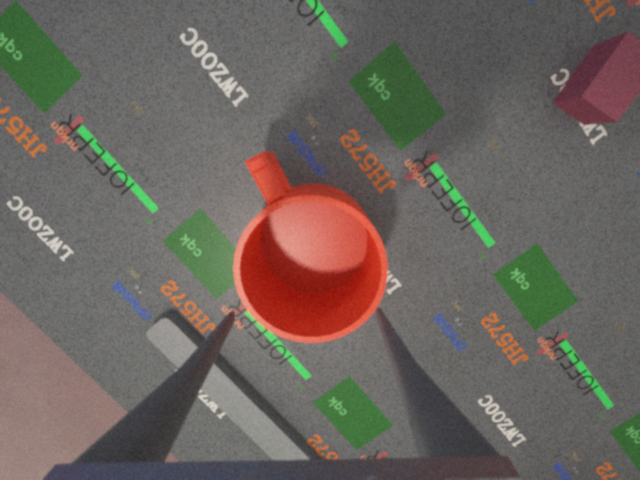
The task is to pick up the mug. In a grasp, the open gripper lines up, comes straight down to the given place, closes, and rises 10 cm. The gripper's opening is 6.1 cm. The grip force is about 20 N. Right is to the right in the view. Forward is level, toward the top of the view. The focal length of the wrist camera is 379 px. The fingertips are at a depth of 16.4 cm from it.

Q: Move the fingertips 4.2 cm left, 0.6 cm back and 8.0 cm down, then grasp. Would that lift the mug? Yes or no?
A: Yes

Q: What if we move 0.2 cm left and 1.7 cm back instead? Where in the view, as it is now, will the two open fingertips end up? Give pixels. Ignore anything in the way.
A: [233, 351] and [370, 348]

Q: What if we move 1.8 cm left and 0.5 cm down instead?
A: [196, 311] and [332, 307]

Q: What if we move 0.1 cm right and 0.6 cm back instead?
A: [239, 329] and [378, 326]

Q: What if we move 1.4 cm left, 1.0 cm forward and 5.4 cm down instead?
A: [230, 258] and [338, 256]

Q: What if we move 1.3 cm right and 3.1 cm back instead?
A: [266, 378] and [402, 376]

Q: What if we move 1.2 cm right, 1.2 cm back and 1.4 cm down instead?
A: [267, 325] and [396, 322]

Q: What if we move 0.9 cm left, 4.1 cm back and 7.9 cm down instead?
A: [251, 323] and [344, 321]

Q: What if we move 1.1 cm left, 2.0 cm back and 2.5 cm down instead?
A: [227, 331] and [346, 328]
